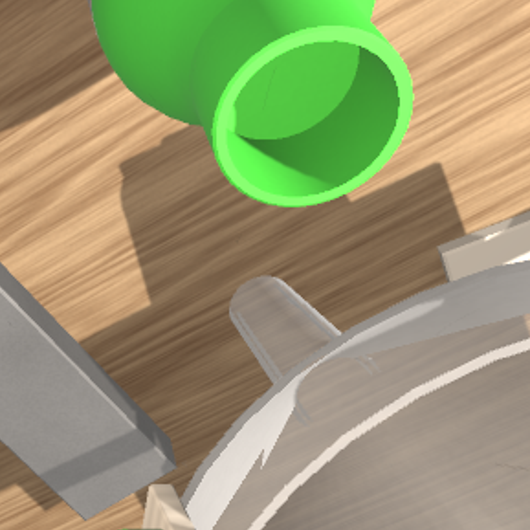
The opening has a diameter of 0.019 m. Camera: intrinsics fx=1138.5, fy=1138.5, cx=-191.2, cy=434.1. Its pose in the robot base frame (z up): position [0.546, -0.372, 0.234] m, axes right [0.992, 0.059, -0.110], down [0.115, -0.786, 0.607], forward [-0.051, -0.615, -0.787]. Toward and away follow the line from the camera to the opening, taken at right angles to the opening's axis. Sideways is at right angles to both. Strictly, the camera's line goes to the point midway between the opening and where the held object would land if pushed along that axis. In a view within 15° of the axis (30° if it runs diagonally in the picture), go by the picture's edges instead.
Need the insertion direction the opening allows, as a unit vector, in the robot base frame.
[0.00, 0.00, -1.00]

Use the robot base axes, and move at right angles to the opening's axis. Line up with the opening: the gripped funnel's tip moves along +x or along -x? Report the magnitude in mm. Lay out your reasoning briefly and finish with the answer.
Move right ≈ 13.9 mm, along [0.79, 0.61, 0.00]
Move farther from the camera ≈ -19.9 mm, along [0.61, -0.79, 0.00]
x: 13.9 × 0.79 + -19.9 × 0.61 = -1.2 mm
Answer: -x, 1.2 mm

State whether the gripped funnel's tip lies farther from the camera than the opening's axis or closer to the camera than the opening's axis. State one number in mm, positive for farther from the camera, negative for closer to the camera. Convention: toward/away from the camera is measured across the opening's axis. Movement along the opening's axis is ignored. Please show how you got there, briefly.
Tip at (260, 304), opening at (311, 122)
Gap along the axis ≈ 0.9 mm
Pushed straight in, it lands at (259, 301)
Its miss has a component of 139.0 px farther from the camera
Scale that way ≈ 6.99 px/mm
Offset = 139.0 / 6.99 = 19.9 mm
Answer: 19.9

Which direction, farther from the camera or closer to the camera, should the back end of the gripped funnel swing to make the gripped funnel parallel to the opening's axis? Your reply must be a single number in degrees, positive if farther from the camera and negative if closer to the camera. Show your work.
If it were straight, the gripped funnel would be seen about 34° from end-on
It's seen about 31° from end-on
Its back end leans 34 - 31 = 3° closer to the camera, so its tip points farther from the camera
Answer: 3

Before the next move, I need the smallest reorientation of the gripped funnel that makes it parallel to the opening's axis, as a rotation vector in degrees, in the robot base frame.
[9, -5, 0]

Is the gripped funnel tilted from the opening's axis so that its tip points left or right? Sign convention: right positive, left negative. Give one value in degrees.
-10

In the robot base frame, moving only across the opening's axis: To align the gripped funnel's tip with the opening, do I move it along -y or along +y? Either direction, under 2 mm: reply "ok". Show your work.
Move right ≈ 13.9 mm, along [0.79, 0.61, 0.00]
Move farther from the camera ≈ -19.9 mm, along [0.61, -0.79, 0.00]
y: 13.9 × 0.61 + -19.9 × -0.79 = 24.2 mm
Answer: +y

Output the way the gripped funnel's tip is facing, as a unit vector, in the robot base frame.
[-0.09, -0.15, -0.98]

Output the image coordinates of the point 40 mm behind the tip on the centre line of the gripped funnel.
(397, 462)

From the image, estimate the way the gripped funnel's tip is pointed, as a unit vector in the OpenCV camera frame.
[0.01, -0.49, 0.87]

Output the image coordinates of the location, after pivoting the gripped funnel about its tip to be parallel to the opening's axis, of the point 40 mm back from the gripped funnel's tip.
(339, 508)

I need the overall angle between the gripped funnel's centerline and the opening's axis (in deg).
10°
